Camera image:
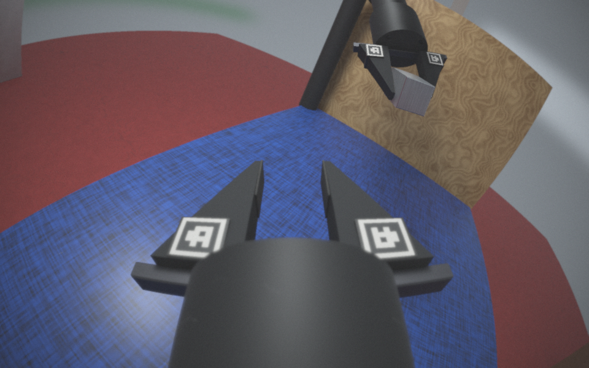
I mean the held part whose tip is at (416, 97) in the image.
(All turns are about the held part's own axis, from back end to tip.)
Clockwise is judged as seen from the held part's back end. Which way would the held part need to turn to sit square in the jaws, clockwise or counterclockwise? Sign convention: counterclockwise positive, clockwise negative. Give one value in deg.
-12
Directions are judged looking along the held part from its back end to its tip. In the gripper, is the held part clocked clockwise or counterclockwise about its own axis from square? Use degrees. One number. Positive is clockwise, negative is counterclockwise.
-12
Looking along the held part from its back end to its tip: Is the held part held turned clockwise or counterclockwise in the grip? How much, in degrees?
Counterclockwise, 12 degrees
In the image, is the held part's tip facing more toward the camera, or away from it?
Toward
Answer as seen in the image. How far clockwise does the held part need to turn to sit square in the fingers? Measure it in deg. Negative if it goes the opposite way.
-12
